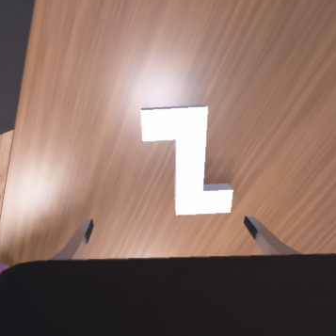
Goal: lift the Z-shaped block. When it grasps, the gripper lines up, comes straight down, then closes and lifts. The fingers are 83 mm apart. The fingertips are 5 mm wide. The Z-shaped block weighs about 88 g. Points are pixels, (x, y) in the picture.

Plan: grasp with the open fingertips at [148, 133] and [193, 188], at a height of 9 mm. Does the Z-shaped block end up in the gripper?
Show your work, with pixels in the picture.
Way in: a finger hits the Z-shaped block at [196, 191].
Answer: No
